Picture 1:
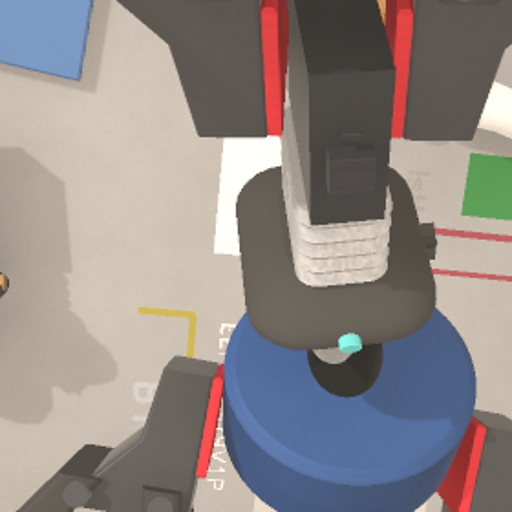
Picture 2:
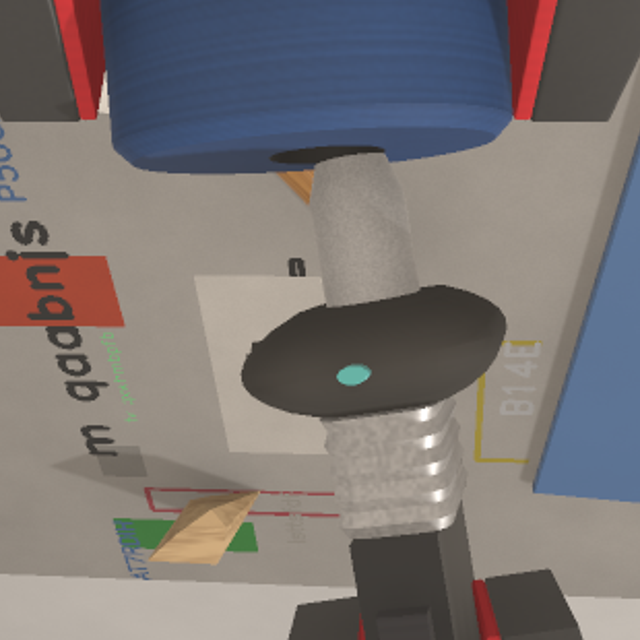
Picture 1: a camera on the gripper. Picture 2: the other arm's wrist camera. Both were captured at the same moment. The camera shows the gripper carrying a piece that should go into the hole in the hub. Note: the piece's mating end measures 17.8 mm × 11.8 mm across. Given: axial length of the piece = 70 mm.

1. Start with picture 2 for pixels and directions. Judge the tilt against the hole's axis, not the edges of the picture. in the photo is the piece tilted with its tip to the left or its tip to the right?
left
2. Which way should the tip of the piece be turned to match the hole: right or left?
Right
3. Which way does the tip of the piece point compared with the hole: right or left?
Left
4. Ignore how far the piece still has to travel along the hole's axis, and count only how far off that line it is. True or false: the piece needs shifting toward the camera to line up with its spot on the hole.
True
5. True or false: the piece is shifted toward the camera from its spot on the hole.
False
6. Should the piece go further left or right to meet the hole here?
left
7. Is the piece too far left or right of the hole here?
right
